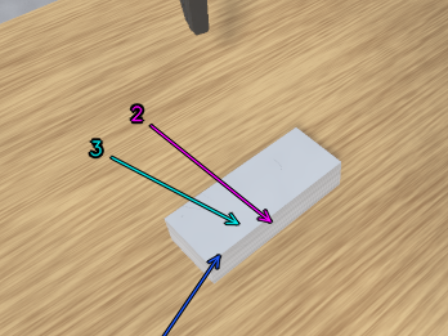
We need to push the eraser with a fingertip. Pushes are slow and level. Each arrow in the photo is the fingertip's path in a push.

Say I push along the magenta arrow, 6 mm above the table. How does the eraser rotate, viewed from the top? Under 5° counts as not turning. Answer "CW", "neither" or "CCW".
CCW
